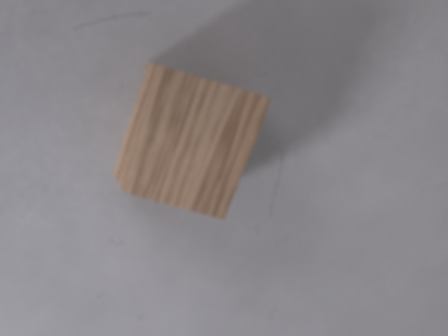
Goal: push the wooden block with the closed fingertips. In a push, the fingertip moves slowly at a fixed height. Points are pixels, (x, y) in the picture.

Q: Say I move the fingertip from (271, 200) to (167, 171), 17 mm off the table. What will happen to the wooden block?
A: It slides, and turns clockwise by about 30° (seen from above).

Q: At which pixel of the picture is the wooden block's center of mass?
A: (185, 138)

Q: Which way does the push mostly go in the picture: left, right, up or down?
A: left
